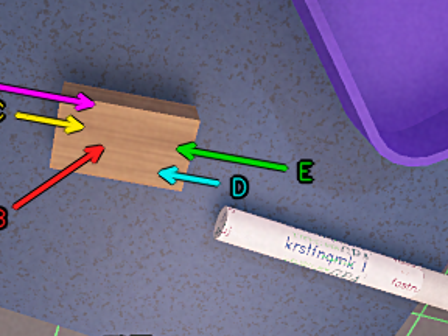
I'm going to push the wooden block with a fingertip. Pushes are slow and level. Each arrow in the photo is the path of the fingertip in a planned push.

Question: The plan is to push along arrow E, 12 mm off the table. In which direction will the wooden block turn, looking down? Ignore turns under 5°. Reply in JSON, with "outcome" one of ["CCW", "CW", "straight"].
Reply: {"outcome": "straight"}
